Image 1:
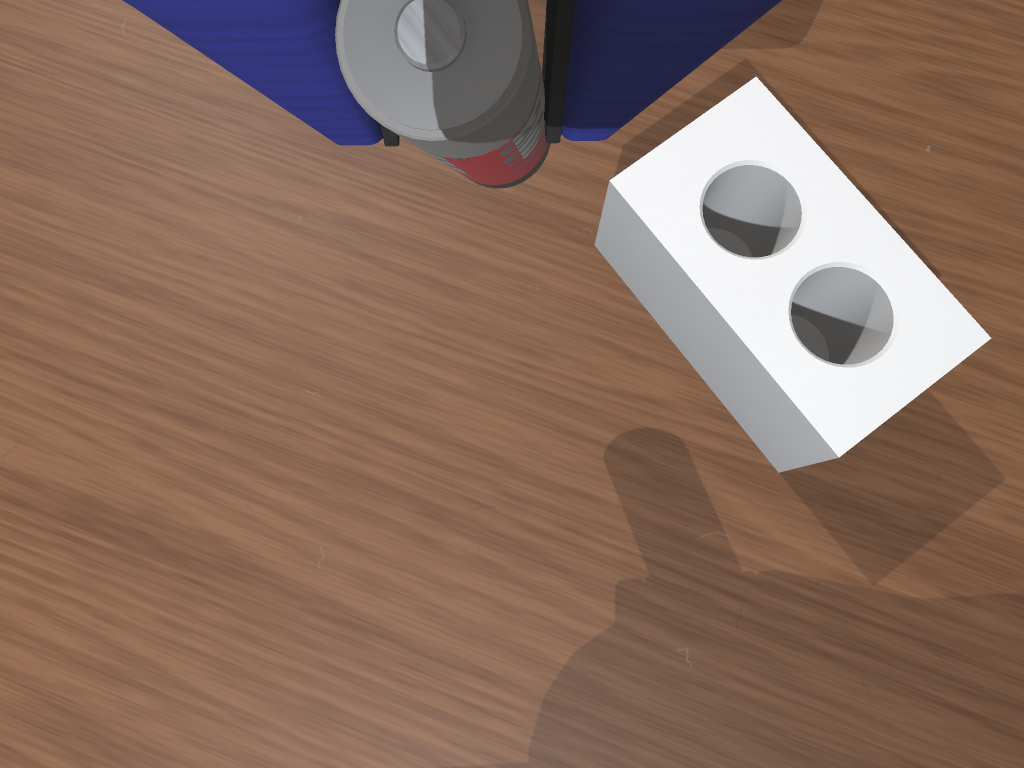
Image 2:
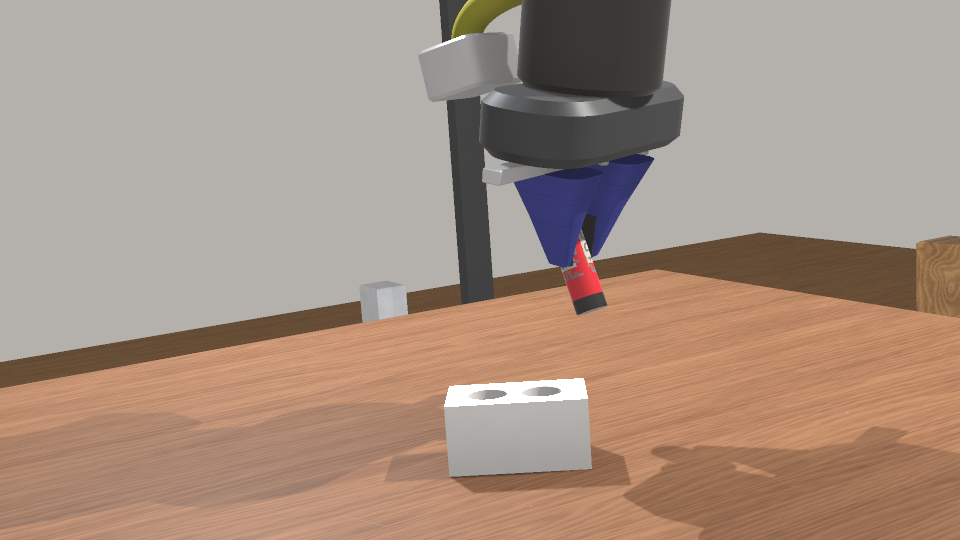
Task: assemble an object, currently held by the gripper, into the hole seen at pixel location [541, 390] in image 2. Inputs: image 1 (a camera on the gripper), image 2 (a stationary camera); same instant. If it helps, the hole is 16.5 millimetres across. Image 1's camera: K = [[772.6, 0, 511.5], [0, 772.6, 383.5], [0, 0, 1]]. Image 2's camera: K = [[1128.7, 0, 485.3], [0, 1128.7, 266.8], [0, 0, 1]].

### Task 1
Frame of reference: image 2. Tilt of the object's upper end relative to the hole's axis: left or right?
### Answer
Left
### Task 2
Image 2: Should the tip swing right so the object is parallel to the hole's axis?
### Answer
No
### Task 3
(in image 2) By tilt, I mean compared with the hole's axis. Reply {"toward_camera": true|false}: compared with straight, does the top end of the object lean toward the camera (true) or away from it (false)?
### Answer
{"toward_camera": false}
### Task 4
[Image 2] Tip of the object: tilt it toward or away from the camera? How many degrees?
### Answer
Away, 16°
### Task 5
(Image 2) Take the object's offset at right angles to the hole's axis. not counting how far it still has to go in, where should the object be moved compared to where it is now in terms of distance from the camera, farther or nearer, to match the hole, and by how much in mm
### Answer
nearer, 34 mm
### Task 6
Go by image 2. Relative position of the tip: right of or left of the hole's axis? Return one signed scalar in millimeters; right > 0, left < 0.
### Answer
24
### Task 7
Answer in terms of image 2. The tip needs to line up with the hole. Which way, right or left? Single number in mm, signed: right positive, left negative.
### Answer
-24
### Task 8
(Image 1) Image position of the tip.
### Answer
(498, 134)
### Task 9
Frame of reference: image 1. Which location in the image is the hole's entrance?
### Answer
(753, 209)
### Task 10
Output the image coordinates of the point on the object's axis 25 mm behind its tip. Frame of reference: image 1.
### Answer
(475, 100)
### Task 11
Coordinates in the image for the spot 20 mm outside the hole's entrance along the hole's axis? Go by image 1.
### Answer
(793, 150)
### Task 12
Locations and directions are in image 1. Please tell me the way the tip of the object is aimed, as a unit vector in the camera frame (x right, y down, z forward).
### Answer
[0.08, -0.18, 0.98]
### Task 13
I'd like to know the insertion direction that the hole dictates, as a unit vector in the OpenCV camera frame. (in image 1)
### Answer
[0.02, 0.19, 0.98]
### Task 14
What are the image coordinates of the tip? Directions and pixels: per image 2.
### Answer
(592, 310)
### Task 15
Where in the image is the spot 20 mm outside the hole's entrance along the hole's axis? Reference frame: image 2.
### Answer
(538, 343)
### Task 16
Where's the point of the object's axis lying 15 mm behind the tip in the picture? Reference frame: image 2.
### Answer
(581, 278)
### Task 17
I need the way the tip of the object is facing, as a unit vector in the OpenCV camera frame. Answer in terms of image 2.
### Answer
[0.31, 0.94, -0.12]
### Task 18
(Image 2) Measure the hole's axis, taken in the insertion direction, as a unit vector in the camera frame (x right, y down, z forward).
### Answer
[0.07, 0.98, 0.16]
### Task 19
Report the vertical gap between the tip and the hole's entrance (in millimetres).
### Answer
26
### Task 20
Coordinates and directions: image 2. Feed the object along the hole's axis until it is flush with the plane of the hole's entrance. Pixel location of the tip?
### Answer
(595, 367)
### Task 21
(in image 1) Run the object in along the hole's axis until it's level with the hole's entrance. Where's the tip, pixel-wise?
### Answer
(504, 212)
